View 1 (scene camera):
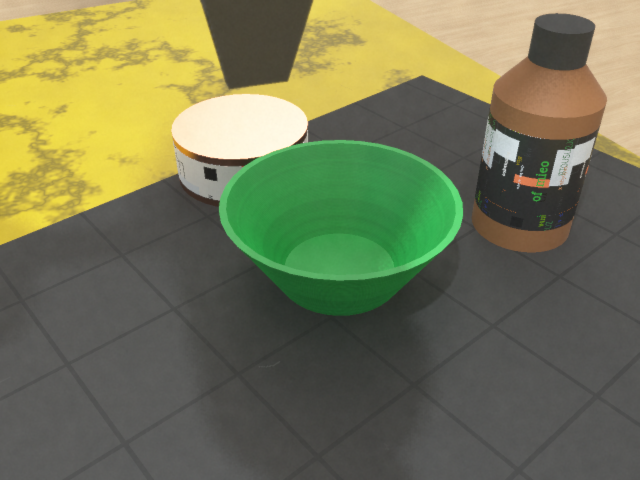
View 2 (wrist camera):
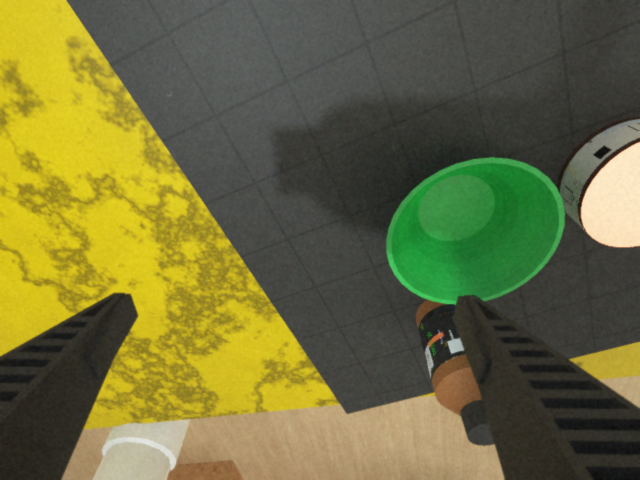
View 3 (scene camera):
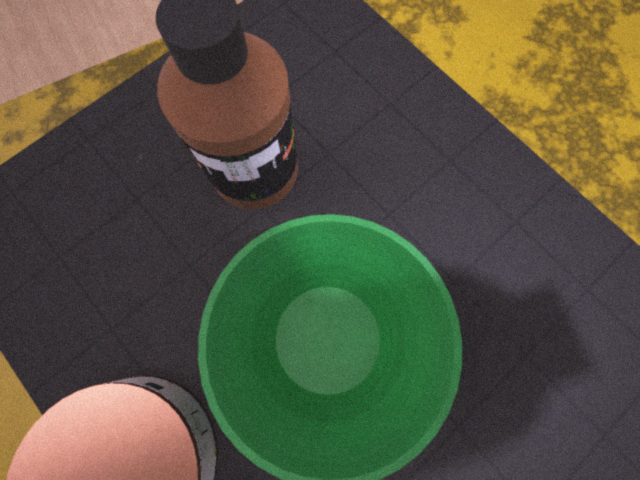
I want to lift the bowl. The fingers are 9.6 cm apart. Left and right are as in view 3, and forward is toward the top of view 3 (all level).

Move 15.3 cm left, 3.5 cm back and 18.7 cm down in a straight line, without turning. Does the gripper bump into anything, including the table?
Yes.
